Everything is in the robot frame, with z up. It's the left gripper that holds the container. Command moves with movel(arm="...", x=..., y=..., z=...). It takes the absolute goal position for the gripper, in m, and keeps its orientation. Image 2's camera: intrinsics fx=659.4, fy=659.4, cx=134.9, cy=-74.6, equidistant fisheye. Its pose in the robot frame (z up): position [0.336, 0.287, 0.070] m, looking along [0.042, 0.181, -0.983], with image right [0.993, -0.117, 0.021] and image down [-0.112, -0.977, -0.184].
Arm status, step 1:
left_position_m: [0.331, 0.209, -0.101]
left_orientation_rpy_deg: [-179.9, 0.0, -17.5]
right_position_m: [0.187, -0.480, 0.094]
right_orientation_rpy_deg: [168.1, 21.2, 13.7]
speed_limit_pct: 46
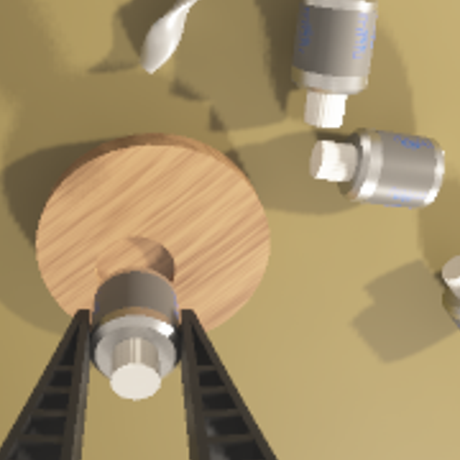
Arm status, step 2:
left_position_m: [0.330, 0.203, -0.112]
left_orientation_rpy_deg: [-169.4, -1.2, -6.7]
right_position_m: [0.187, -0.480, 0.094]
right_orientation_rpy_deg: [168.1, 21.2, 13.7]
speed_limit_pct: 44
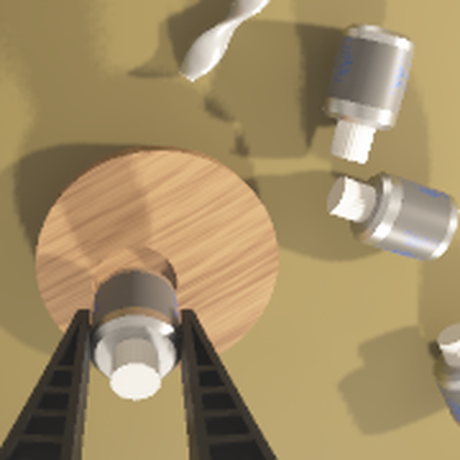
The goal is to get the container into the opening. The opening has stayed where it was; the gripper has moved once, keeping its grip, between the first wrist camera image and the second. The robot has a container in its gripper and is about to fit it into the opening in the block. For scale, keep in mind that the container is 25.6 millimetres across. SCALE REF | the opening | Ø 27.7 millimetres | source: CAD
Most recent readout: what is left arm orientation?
[-169.4, -1.2, -6.7]

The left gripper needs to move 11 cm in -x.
movel(arm="left", x=0.220, y=0.203, z=-0.112)
